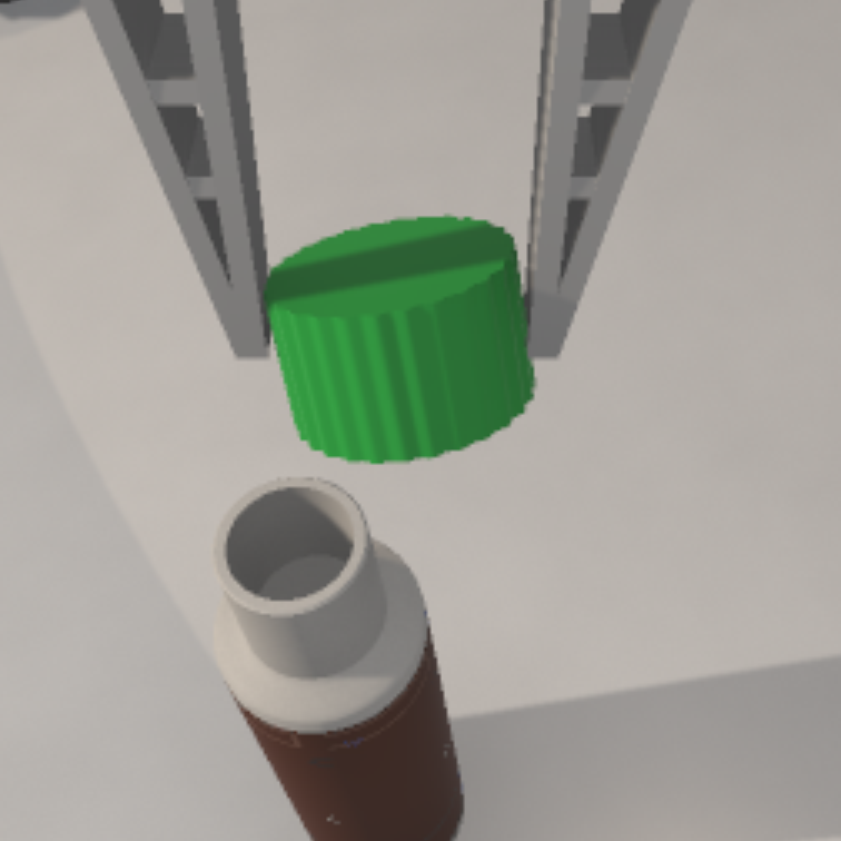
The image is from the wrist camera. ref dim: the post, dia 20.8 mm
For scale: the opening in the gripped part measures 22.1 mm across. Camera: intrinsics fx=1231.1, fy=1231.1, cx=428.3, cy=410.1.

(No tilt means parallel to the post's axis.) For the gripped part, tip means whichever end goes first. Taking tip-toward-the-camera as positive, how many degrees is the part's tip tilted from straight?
26 degrees
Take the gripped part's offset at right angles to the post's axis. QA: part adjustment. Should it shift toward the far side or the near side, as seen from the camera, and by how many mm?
Far side, 7 mm
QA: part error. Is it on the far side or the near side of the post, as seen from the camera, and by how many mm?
Near side, 7 mm
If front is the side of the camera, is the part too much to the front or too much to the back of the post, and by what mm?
Too much to the front, 7 mm.
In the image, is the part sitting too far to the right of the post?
Yes
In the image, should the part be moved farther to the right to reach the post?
No
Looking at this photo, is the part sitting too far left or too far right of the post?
It's sitting too far right.
